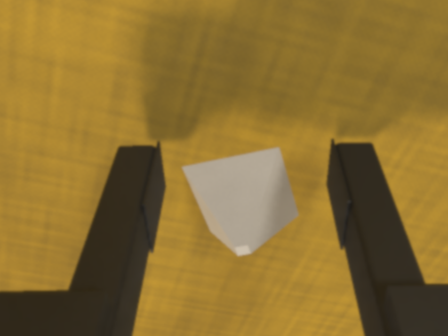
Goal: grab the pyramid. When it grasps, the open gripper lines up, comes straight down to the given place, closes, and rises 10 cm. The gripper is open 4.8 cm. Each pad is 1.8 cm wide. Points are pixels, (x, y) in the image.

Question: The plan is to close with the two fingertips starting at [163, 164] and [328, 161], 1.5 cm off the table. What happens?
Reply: The fingers miss it, and close on air.
